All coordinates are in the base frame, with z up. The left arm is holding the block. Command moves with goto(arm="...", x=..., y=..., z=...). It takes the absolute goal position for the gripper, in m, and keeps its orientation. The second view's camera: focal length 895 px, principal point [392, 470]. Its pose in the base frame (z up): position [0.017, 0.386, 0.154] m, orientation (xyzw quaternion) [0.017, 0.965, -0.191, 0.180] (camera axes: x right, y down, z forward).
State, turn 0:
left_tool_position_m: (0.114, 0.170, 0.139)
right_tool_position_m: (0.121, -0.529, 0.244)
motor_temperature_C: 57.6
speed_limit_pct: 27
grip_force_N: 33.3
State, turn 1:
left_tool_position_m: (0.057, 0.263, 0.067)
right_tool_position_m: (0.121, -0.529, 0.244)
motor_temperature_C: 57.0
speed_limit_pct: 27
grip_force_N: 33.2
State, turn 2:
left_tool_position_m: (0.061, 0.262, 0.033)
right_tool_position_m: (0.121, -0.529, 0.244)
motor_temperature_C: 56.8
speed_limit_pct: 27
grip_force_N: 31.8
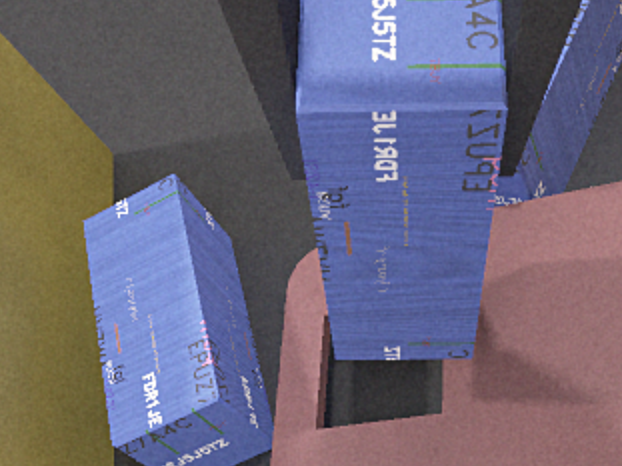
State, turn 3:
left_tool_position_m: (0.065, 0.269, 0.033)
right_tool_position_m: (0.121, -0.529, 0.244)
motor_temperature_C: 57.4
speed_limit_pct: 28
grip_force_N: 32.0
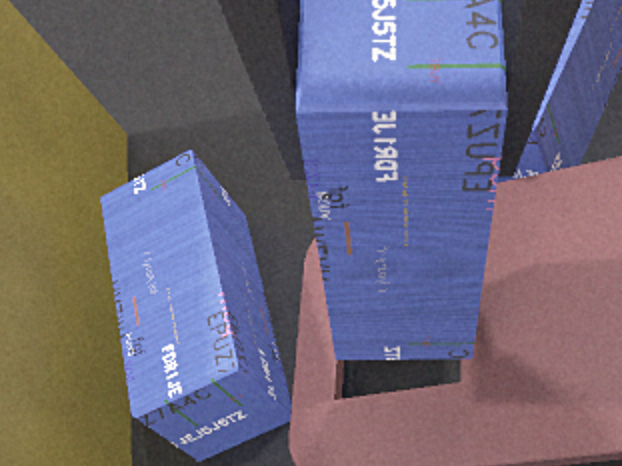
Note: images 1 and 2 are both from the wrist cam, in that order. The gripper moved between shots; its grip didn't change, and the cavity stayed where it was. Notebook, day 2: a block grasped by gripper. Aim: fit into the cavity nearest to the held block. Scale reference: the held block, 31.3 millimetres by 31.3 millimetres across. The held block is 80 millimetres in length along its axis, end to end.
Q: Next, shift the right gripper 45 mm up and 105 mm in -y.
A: goto(arm="right", x=0.121, y=-0.634, z=0.289)

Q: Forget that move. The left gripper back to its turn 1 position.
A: goto(arm="left", x=0.057, y=0.263, z=0.067)

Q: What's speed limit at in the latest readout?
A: 28%
